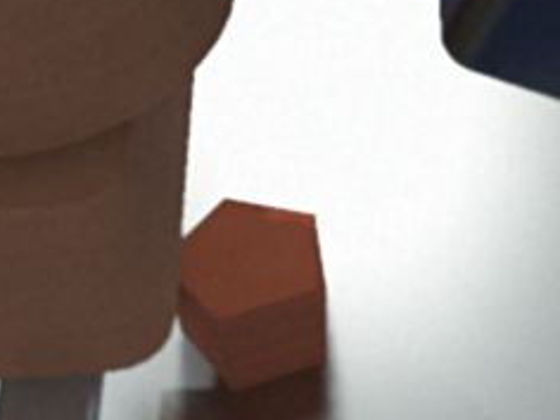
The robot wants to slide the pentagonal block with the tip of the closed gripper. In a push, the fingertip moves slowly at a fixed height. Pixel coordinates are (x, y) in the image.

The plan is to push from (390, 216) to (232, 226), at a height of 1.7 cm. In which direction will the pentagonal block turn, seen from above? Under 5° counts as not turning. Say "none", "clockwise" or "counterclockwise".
counterclockwise
